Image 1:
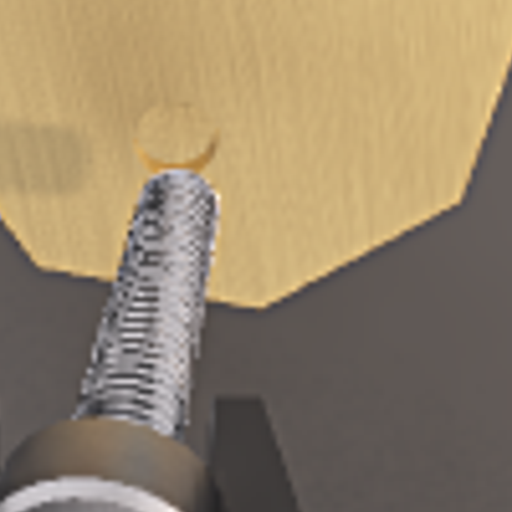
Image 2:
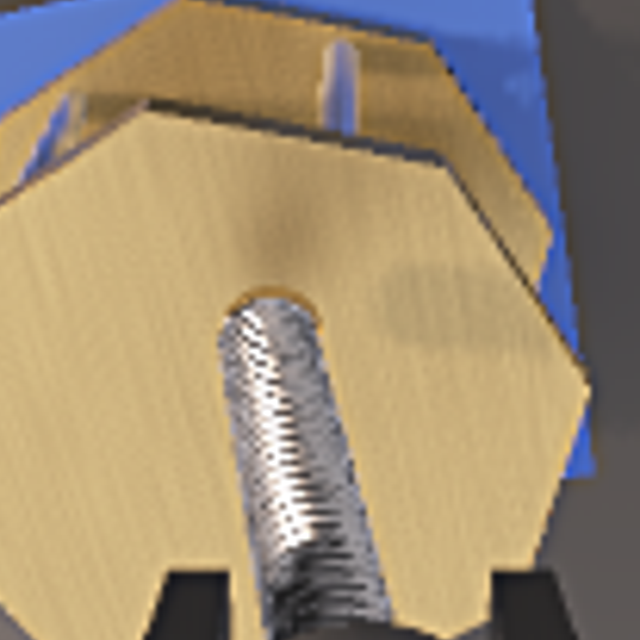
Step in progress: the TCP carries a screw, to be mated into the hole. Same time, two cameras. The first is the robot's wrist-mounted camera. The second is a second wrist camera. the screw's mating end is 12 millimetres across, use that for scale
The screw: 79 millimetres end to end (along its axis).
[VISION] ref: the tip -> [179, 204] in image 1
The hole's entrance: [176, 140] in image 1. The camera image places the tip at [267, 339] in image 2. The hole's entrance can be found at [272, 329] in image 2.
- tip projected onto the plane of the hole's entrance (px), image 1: [175, 170]
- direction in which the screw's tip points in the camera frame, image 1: [0.15, -0.54, 0.83]
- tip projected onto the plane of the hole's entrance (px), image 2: [271, 294]
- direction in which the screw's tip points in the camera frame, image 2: [-0.15, -0.56, 0.81]

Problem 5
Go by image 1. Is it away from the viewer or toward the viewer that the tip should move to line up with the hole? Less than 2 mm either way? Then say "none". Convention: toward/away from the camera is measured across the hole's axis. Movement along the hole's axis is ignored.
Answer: toward
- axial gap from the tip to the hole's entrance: 0.0116 m

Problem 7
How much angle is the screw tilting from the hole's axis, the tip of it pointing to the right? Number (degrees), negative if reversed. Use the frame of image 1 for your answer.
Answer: 8.6

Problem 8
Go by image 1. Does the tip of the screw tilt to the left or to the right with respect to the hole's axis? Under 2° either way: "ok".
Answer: right
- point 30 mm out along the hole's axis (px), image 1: [188, 231]

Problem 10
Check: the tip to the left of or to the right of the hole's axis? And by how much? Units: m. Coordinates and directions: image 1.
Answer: 0.0007 m left

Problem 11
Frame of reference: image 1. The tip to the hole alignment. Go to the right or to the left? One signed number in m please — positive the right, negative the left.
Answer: 0.0007
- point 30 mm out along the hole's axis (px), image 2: [259, 460]
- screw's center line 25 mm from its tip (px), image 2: [291, 451]
